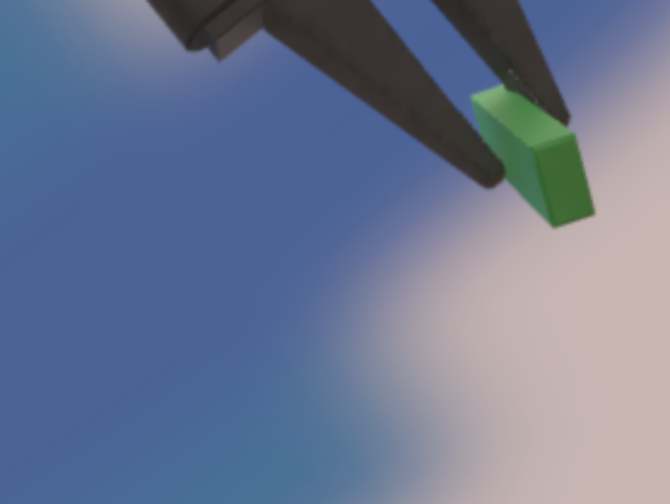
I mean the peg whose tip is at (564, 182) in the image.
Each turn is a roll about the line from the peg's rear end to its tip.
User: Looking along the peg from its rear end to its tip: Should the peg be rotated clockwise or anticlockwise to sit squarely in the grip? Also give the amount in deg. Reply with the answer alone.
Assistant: clockwise, 18°
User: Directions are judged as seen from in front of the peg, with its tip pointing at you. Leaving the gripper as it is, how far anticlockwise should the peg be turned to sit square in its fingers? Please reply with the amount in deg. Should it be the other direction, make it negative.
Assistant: 18
